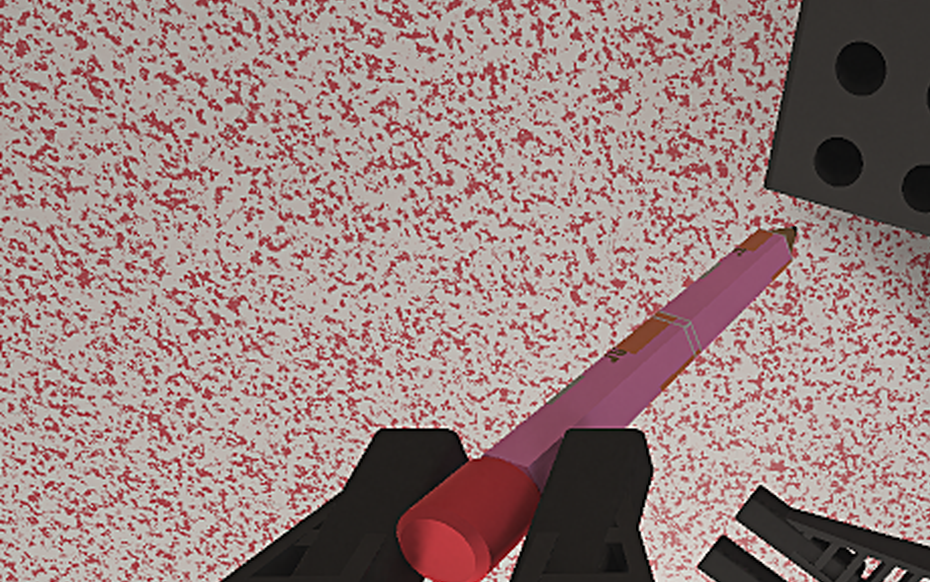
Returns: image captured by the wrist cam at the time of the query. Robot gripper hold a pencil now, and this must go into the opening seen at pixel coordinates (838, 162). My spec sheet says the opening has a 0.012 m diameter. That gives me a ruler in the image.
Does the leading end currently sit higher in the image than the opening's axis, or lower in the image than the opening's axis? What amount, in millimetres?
5.0 mm lower

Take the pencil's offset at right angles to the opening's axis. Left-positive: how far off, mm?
7.3 mm

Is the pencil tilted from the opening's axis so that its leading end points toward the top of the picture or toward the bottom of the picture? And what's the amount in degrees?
1° down

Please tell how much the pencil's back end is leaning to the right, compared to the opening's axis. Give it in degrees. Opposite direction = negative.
-11
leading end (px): (795, 228)
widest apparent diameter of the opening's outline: 51 px
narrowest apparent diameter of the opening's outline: 48 px

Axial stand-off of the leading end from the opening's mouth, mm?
Unclear from nearly end-on: roughly 29 to 56 mm. A side view would settle it.
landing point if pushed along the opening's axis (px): (810, 183)
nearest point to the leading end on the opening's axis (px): (827, 204)
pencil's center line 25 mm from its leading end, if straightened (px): (782, 266)
